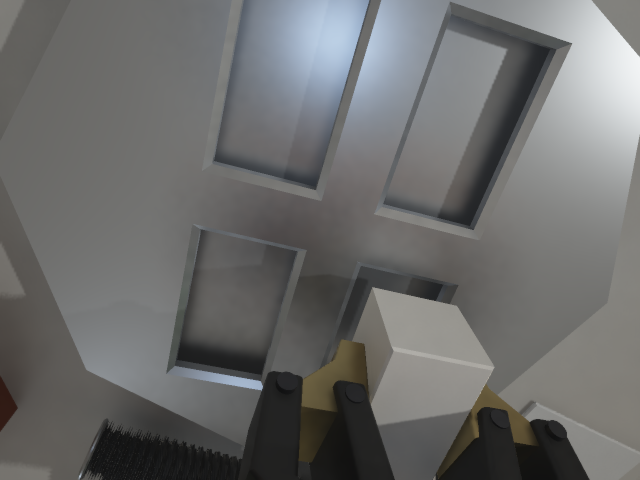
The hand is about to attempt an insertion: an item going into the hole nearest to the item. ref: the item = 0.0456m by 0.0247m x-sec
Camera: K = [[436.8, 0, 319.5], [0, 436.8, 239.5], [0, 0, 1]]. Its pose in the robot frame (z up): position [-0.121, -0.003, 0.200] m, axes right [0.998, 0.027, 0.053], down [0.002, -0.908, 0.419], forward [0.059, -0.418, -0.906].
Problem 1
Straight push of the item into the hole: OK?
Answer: Yes. It's lined up and straight, so guide it straight in.
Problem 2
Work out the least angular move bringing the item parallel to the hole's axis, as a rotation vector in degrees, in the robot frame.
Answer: [0, 0, 0]
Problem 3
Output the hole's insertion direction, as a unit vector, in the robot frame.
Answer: [0.00, 0.00, -1.00]
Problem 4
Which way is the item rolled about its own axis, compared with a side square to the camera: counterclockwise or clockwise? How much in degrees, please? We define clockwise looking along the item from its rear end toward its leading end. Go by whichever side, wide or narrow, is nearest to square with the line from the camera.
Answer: 32° clockwise
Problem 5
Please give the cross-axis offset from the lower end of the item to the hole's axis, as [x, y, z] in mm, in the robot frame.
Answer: [-0.6, -1.0, 0.0]
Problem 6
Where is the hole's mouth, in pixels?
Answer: [379, 344]
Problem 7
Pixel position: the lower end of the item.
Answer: [387, 360]
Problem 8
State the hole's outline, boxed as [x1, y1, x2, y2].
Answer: [316, 268, 450, 408]
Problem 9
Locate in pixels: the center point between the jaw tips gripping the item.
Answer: [394, 377]
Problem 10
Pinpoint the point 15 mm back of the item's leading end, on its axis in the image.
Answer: [398, 398]
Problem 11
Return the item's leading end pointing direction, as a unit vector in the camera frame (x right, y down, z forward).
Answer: [-0.05, -0.41, 0.91]
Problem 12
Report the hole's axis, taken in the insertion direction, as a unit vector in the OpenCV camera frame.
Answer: [-0.05, -0.42, 0.91]
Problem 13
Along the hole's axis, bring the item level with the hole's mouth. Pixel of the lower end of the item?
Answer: [381, 342]
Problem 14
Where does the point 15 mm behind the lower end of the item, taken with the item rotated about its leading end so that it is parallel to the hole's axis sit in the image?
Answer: [398, 399]
